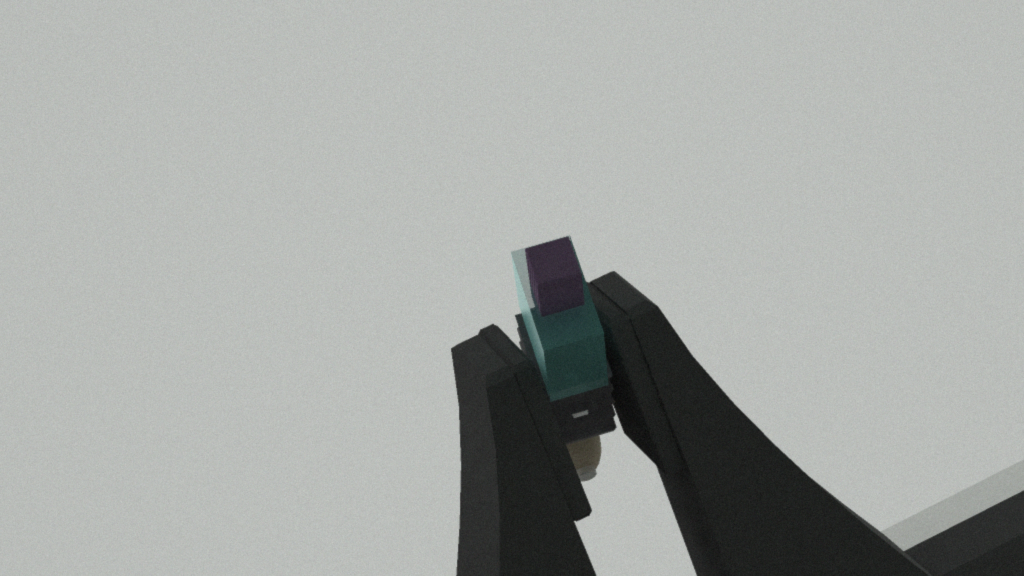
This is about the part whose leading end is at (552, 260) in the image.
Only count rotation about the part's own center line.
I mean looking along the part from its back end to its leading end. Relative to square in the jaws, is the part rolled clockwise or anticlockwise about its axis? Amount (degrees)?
10° anticlockwise

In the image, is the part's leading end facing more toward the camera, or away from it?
toward

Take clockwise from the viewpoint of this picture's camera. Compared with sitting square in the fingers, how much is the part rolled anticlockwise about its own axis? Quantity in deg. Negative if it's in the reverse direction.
-10
